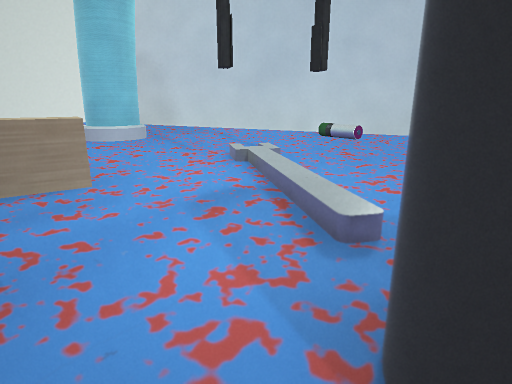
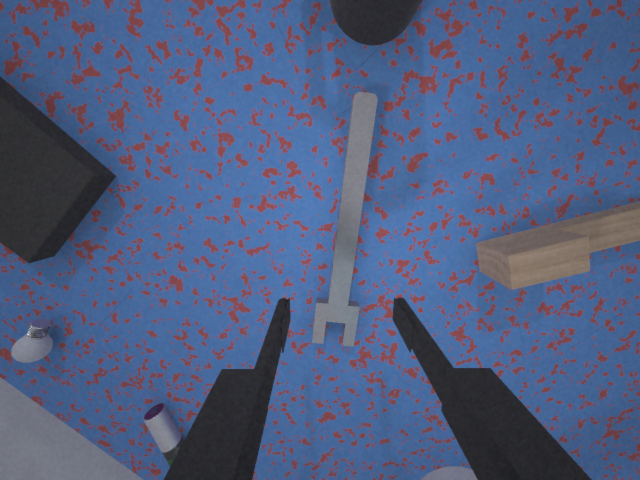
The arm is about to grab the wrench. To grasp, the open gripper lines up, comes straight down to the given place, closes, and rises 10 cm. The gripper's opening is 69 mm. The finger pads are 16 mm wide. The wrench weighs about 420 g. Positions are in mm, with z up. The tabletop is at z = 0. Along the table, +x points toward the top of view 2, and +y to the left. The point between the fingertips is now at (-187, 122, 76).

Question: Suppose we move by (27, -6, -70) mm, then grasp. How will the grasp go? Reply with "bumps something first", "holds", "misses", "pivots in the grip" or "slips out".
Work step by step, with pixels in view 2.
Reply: Open fingertips: (305, 244) and (380, 243)
Their height above the table: 6 mm
Way in: clear.
The fingers overlap it by 5 mm from their tips.
Width at the pads: 19 mm
Once gripped, the pads press on it about 5° from head-on.
Weight: about 420 g
Center of mass: (345, 243), 1 mm horizontally from the middle of where it's gripped
The pads can hold that.
Answer: holds

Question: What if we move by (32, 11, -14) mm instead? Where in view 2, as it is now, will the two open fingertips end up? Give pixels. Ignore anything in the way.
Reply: (275, 257) and (374, 257)

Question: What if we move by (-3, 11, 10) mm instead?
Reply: (271, 321) and (380, 320)

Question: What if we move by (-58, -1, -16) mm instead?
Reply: (295, 366) and (383, 366)

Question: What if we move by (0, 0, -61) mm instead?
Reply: (298, 275) and (374, 275)
